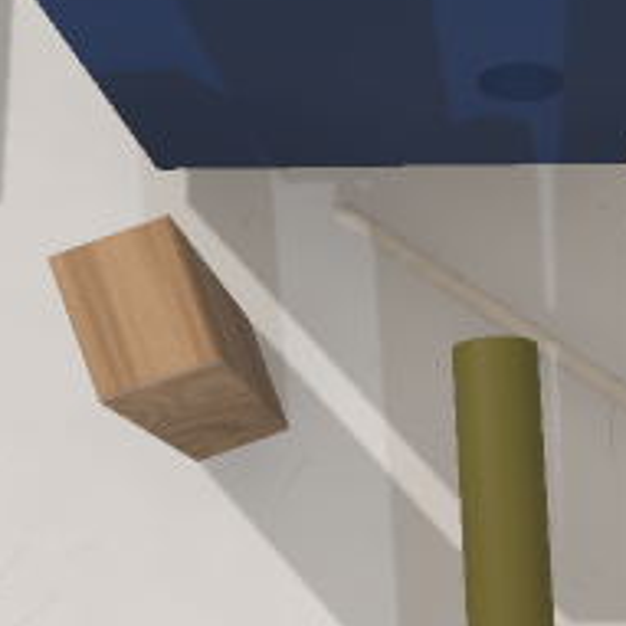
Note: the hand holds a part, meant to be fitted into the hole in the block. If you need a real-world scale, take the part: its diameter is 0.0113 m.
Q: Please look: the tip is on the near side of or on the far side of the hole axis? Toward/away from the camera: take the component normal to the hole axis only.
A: near side
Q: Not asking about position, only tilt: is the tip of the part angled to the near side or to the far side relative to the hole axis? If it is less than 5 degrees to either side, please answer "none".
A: none
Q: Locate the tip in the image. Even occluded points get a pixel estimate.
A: (494, 347)
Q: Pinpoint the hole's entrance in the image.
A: (520, 83)
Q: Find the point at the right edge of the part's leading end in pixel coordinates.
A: (537, 345)
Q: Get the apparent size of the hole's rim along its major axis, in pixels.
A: 90 px
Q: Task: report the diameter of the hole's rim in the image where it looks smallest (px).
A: 39 px
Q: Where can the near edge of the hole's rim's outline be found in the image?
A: (520, 63)
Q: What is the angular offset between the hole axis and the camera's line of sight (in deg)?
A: 66.6 degrees
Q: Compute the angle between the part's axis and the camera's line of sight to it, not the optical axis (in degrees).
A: 75.1 degrees
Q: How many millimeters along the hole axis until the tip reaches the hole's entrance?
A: 35.9 mm
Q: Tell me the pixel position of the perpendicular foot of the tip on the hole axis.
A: (527, 351)
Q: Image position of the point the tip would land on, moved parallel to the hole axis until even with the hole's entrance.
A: (488, 75)
